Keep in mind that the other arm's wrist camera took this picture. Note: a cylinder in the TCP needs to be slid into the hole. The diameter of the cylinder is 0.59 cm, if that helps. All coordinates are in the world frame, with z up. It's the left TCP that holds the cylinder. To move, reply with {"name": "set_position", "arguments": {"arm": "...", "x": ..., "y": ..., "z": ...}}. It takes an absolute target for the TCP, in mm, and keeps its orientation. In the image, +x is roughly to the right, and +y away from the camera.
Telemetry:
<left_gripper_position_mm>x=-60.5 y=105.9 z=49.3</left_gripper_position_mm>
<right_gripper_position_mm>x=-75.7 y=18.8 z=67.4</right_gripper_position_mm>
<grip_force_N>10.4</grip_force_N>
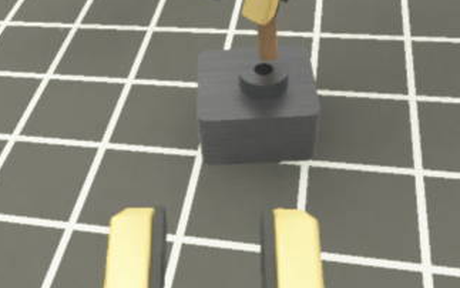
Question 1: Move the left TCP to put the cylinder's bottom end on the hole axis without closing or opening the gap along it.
{"name": "set_position", "arguments": {"arm": "left", "x": -62.2, "y": 103.4, "z": 49.3}}
